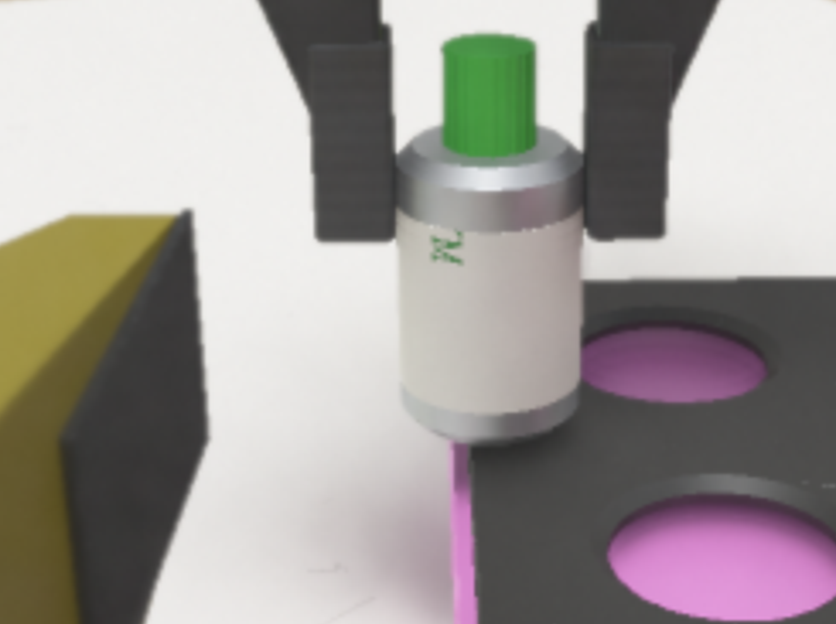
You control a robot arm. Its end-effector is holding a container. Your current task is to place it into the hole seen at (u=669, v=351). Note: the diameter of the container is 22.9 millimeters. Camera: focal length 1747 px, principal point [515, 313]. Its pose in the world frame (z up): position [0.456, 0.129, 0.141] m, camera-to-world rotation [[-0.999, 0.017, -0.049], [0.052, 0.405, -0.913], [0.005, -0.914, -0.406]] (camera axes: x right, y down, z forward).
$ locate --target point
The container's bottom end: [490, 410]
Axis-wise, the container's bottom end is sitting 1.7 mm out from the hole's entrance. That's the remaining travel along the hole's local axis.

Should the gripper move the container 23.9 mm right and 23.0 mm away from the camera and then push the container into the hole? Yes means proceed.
Yes. It's already straight, so go ahead.
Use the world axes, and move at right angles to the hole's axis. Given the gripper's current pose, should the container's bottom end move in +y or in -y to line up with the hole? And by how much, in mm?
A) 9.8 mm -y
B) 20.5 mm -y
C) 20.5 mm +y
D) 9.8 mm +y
B
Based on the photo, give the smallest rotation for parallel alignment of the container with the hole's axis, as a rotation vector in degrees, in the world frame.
[0, 0, 0]
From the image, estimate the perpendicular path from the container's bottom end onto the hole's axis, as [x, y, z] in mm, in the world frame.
[-26.1, -20.5, 0.0]
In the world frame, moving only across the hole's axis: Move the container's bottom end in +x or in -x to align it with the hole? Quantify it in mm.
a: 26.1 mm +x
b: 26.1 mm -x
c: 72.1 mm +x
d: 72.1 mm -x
b
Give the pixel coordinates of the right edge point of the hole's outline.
[768, 353]
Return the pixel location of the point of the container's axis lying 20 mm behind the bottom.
[489, 267]
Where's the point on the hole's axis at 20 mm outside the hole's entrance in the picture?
[675, 218]
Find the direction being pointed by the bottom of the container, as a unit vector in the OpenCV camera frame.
[0.00, 0.91, 0.41]
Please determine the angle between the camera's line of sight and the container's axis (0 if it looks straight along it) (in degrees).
62.9
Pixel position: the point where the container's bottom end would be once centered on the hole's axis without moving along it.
[670, 340]
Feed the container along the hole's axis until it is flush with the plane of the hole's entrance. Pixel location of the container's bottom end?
[490, 422]
